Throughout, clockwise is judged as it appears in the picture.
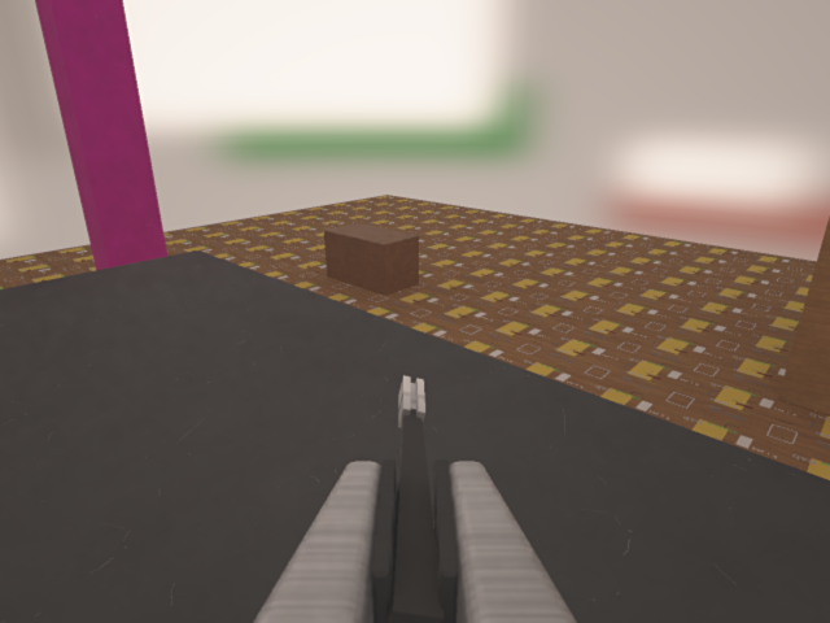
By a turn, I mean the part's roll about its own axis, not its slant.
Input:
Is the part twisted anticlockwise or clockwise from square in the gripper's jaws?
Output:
Clockwise
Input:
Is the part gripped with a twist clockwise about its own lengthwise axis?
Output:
Yes
